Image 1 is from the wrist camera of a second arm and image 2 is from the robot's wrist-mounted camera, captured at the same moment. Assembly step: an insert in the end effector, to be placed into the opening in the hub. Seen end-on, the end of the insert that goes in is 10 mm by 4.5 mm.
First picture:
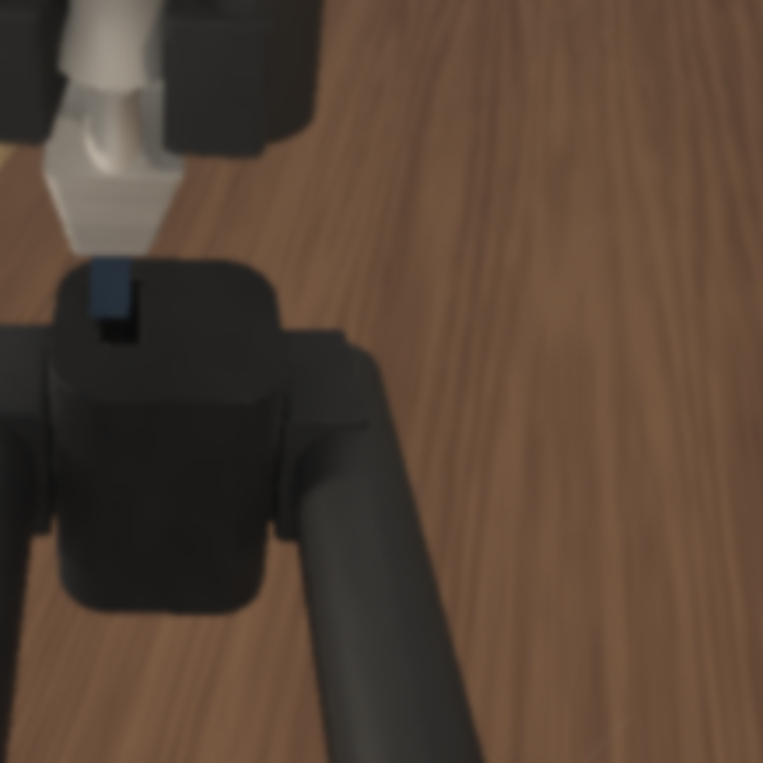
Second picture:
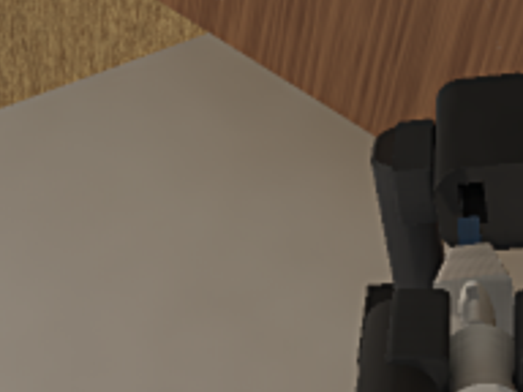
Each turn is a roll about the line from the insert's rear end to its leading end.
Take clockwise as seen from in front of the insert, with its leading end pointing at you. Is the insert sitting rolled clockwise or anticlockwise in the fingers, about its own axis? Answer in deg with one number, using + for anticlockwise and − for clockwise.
-8
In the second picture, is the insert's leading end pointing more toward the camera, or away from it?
away
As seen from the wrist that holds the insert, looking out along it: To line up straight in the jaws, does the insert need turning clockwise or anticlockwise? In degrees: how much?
clockwise, 8°
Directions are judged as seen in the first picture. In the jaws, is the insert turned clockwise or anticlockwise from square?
anticlockwise
